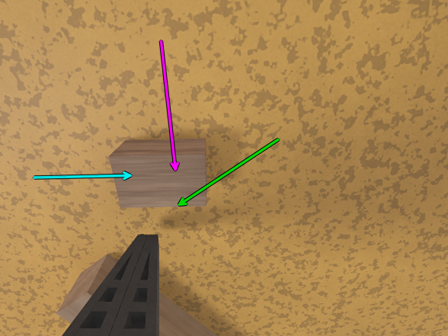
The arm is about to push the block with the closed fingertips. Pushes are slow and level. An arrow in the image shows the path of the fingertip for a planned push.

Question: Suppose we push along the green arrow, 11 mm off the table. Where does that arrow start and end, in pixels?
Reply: From (277, 139) to (179, 204)

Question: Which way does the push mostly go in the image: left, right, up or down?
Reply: left

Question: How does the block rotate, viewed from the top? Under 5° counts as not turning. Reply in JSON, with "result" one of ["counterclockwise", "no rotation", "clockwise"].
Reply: {"result": "clockwise"}
